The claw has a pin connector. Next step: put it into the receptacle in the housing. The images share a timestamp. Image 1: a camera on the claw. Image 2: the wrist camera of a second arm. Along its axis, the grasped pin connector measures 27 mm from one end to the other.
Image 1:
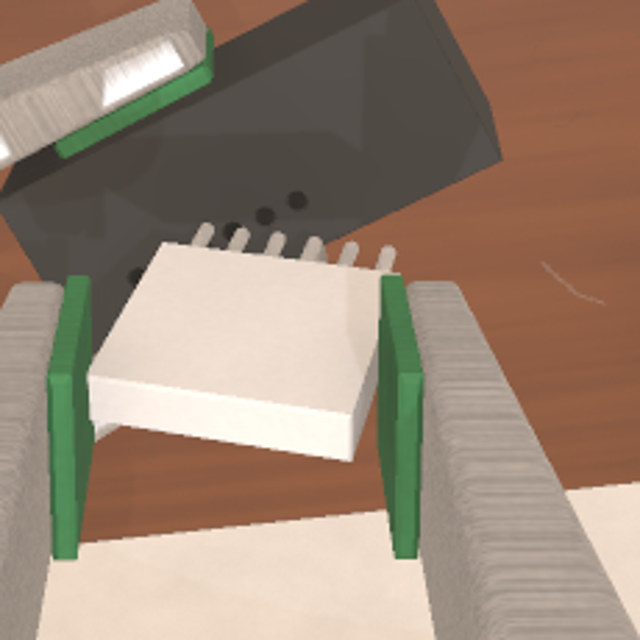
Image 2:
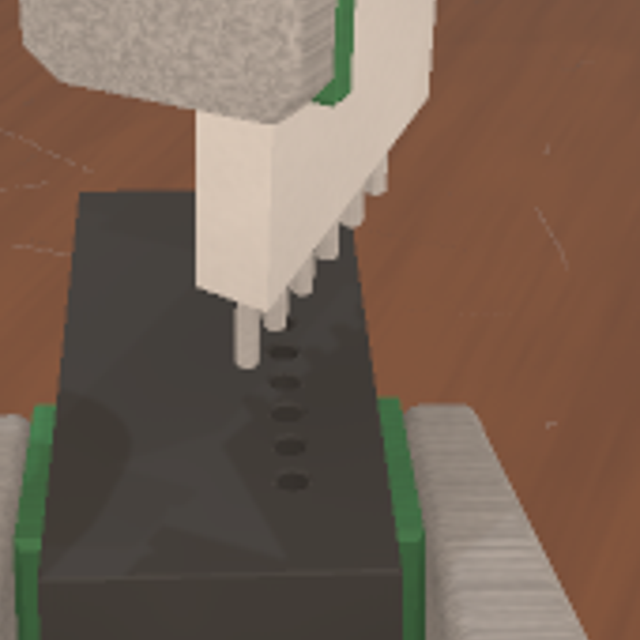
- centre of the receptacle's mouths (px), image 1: (217, 240)
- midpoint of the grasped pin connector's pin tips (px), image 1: (296, 240)
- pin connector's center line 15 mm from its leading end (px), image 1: (255, 332)
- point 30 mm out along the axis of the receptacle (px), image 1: (188, 397)
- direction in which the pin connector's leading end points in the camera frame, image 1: [0.26, -0.37, 0.89]
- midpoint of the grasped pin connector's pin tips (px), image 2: (314, 270)
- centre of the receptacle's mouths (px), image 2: (286, 395)
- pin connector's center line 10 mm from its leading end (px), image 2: (319, 140)
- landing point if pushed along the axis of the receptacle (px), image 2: (314, 328)
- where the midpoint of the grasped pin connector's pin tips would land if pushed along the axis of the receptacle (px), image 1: (298, 223)
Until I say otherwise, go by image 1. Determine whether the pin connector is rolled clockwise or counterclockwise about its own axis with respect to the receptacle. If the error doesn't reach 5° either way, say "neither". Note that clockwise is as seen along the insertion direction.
clockwise
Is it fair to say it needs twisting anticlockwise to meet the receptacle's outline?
Yes
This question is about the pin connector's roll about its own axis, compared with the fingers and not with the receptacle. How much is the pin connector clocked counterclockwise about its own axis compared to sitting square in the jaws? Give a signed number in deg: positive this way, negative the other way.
1.4
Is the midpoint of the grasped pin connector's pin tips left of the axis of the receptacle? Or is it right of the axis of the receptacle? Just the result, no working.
right
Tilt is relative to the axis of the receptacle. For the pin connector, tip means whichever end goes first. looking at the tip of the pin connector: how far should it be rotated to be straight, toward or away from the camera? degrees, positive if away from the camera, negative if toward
+9.6°
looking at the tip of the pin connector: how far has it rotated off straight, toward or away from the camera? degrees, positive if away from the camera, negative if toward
-9.6°
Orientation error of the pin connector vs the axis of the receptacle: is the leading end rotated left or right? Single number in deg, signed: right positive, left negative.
11.0
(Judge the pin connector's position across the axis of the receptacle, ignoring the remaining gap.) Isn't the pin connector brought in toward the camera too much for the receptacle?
Yes
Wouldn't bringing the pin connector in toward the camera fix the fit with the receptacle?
No
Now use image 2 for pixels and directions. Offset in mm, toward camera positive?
-7.9 mm
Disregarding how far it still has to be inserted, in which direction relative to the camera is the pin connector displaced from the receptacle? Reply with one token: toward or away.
away
